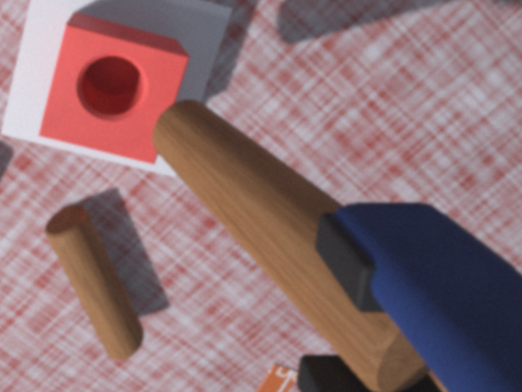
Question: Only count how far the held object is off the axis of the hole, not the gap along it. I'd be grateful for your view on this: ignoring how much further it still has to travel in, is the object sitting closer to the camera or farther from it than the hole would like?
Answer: farther
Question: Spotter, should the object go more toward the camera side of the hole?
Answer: Yes
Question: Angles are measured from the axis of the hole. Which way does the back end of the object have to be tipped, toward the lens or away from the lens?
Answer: Toward the lens
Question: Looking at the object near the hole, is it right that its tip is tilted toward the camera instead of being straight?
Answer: Yes
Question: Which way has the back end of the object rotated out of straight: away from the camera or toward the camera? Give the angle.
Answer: Away from the camera, 10°
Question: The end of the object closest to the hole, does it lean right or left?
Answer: It leans left.
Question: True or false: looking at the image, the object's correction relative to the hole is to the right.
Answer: False
